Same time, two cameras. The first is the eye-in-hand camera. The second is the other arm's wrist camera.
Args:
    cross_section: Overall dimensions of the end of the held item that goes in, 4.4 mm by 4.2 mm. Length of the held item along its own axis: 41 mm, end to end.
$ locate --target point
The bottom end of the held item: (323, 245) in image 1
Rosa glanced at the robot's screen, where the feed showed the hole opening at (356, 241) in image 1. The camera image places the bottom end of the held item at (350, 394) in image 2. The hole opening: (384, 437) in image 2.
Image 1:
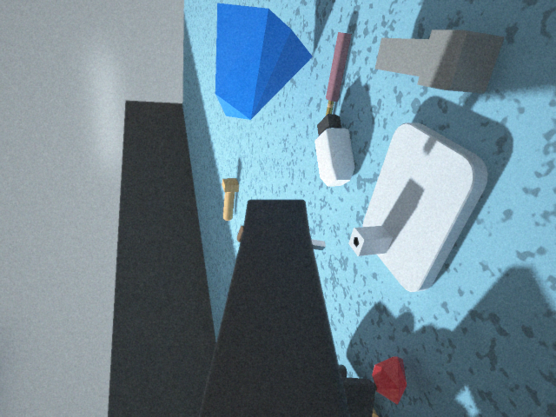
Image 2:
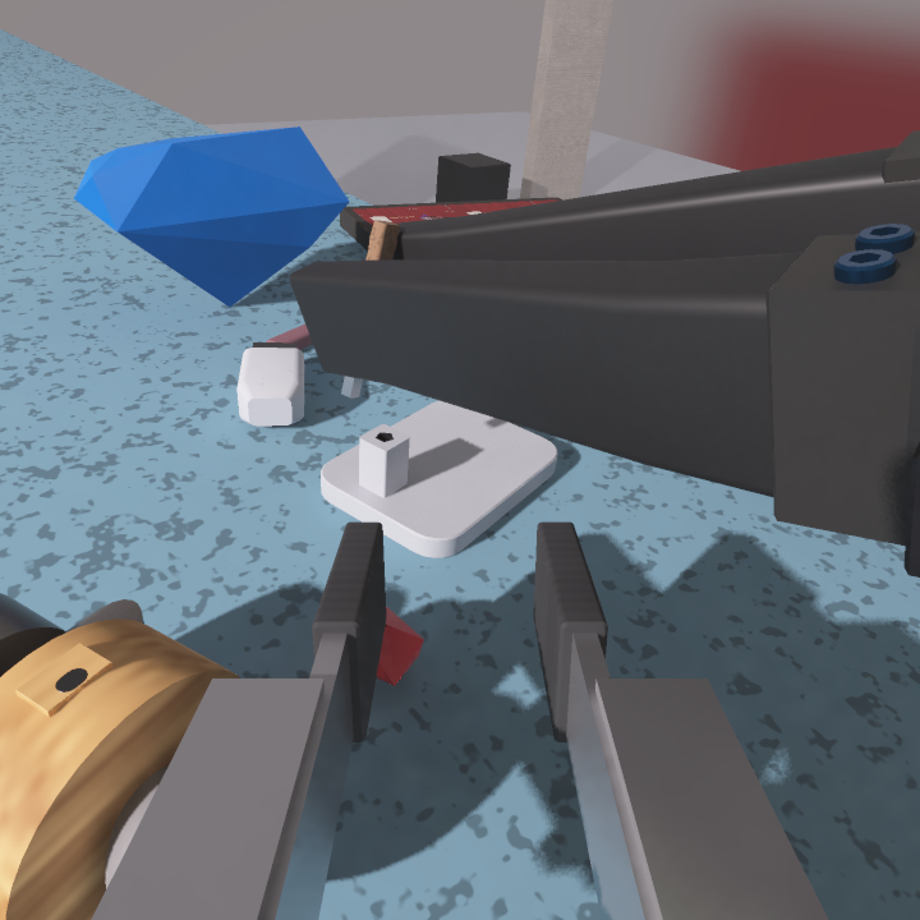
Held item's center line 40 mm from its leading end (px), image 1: (242, 234)
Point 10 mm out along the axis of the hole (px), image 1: (336, 243)
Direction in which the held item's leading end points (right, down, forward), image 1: [0.87, 0.17, 0.47]
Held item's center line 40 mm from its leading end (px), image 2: (386, 227)
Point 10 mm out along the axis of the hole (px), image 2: (386, 402)
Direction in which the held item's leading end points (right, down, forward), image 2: [-0.26, 0.90, 0.36]
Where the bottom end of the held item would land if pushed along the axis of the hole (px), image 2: (349, 436)
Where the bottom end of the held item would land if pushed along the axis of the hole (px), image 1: (346, 243)
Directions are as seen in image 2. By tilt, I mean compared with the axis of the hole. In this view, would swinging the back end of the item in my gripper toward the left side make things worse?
No
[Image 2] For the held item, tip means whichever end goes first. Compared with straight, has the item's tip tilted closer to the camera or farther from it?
Closer to the camera.
